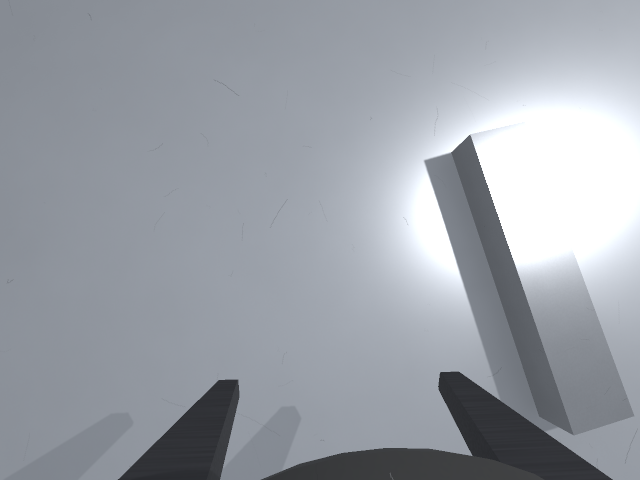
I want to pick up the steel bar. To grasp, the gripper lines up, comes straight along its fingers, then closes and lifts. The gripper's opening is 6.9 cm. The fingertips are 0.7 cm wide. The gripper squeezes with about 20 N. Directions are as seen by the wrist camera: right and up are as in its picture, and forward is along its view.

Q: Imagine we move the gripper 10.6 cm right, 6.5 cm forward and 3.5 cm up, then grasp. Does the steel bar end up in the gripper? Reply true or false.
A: true
